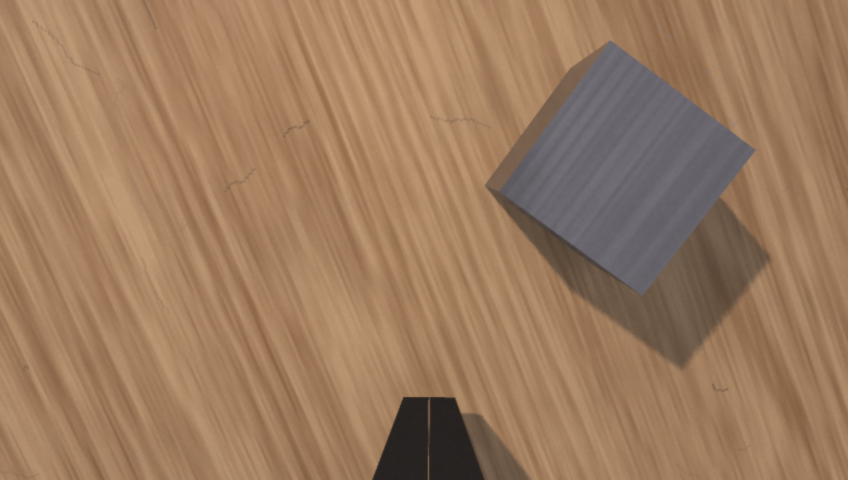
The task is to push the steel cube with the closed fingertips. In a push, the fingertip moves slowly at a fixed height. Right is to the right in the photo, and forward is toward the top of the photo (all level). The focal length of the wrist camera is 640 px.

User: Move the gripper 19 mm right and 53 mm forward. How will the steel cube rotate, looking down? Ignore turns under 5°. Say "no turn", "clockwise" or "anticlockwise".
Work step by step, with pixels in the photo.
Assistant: The push goes from (429, 408) to (515, 176).
In the photo, it goes mostly up.
The center of mass is at (602, 170). Projected to the push's height, it's at (593, 169).
The push's line passes left of the center of mass.
Pushing up, left of the center of mass, turns it clockwise.
Answer: clockwise

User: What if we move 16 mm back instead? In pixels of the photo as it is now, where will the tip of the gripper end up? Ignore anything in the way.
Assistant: (429, 475)
